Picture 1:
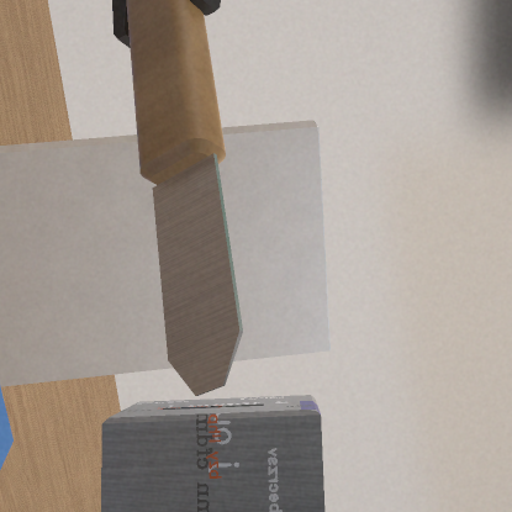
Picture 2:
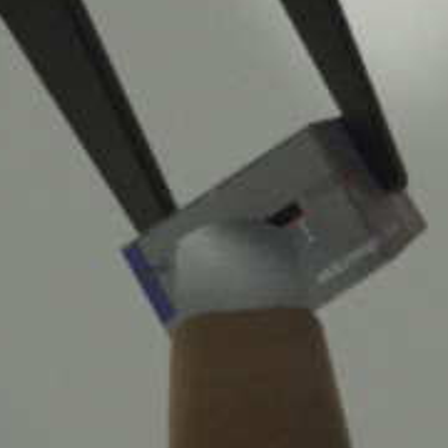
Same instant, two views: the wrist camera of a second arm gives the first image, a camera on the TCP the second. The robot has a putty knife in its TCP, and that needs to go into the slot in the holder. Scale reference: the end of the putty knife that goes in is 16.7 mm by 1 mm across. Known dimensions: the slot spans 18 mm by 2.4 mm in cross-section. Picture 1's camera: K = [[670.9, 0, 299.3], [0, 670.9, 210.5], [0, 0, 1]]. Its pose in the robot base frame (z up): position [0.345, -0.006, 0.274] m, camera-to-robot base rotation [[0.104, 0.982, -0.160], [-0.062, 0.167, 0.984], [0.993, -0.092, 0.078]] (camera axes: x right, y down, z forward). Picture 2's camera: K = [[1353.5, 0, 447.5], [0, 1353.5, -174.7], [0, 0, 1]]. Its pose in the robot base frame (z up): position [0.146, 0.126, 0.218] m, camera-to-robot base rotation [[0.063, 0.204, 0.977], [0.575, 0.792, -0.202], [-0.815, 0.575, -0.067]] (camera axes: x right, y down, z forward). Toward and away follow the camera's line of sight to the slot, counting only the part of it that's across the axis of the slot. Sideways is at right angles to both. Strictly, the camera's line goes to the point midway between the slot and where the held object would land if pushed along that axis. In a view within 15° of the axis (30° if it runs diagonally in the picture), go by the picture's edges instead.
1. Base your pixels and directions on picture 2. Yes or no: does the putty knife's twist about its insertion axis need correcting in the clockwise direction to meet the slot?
No
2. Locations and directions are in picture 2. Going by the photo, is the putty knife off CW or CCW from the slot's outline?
It's off 32° CW.
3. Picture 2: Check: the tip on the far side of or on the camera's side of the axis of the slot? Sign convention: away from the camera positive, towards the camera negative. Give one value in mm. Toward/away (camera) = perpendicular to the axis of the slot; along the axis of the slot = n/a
0
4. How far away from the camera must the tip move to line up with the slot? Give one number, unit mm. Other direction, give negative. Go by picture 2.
0
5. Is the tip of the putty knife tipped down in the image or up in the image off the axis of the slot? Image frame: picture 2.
Up
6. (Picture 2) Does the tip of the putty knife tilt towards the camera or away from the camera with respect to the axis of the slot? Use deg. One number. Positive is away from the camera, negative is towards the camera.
+11
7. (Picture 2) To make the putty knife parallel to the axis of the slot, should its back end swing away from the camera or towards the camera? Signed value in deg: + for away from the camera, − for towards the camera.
+11
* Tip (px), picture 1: (210, 390)
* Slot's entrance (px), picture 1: (212, 406)
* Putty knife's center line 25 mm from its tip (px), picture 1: (194, 261)
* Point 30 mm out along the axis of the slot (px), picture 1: (210, 238)
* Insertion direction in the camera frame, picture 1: [0.04, 0.99, -0.16]
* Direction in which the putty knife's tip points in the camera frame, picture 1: [0.18, 0.86, -0.48]
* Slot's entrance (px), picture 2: (250, 239)
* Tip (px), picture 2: (234, 221)
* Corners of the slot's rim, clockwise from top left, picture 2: (197, 264), (296, 200), (304, 213), (205, 278)
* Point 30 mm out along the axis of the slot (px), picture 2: (191, 270)
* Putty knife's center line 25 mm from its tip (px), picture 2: (240, 283)
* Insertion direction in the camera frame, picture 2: [0.12, 0.17, 0.98]
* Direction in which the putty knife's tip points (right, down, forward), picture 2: [-0.19, -0.04, 0.98]
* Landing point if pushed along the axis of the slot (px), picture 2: (239, 219)
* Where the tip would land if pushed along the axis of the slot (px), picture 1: (210, 409)
